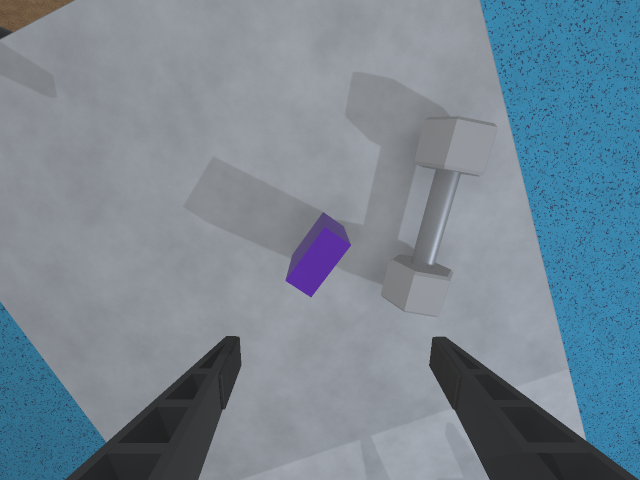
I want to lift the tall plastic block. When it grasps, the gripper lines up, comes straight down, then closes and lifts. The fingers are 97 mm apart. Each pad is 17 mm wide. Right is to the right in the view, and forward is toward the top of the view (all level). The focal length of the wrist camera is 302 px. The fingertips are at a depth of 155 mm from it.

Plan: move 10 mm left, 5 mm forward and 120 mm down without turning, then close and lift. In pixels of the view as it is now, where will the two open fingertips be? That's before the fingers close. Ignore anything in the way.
(261, 264) and (370, 264)

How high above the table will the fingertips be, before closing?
84 mm

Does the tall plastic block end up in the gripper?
No

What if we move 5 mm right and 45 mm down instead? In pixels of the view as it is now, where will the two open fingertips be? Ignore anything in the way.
(265, 309) and (413, 309)

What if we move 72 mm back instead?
(249, 461) and (418, 461)

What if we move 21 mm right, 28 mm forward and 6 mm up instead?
(278, 306) and (484, 306)

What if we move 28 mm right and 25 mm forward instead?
(293, 306) and (490, 307)

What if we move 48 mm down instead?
(258, 306) and (404, 307)

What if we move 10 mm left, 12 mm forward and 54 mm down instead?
(244, 286) and (388, 287)

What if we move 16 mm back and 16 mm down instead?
(249, 357) and (417, 357)
